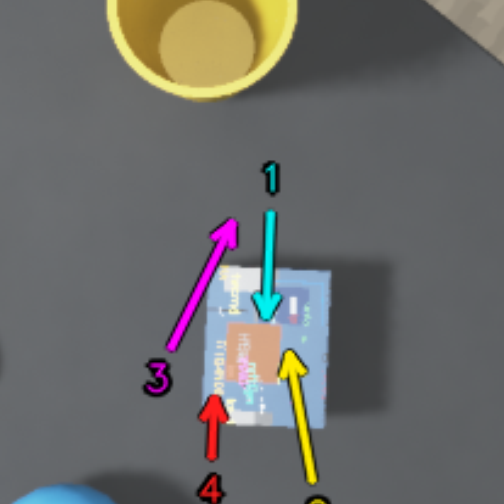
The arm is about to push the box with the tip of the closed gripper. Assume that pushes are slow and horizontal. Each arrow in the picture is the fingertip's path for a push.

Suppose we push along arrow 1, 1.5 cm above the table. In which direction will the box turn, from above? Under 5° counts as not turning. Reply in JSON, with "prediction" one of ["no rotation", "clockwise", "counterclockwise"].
{"prediction": "no rotation"}
